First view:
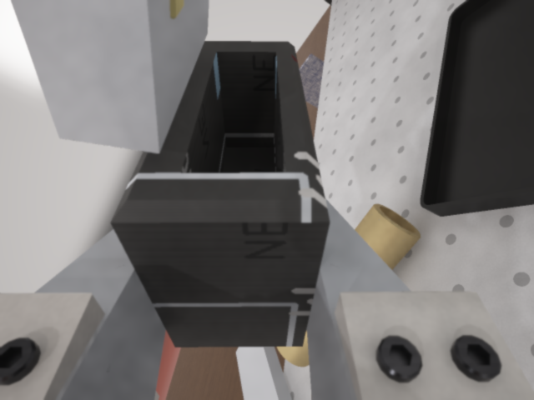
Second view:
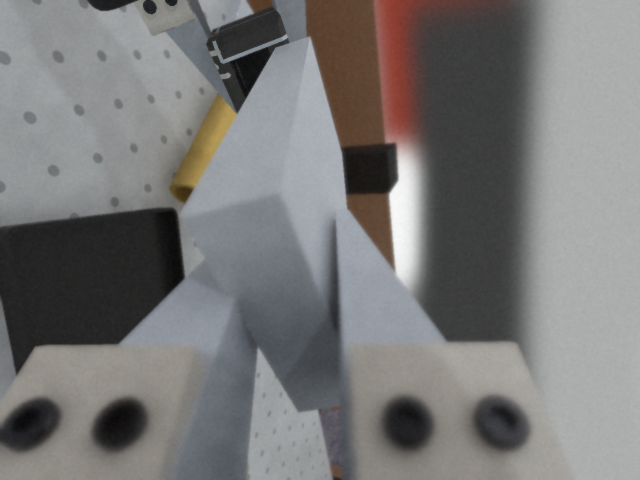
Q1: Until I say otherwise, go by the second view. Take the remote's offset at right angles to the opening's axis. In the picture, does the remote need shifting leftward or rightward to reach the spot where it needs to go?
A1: It needs shifting leftward.
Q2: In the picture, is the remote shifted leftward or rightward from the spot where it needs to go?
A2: It's shifted rightward.
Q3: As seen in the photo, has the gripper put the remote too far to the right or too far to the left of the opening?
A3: It has put it too far to the right.
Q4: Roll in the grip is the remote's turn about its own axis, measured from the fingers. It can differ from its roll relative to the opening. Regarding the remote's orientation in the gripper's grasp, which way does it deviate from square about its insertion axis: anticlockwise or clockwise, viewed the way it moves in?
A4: Anticlockwise
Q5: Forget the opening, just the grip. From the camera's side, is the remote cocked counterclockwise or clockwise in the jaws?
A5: counterclockwise
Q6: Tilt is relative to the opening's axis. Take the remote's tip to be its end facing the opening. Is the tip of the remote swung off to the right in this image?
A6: Yes.
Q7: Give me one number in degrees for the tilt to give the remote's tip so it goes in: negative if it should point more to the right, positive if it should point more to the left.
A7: +10°
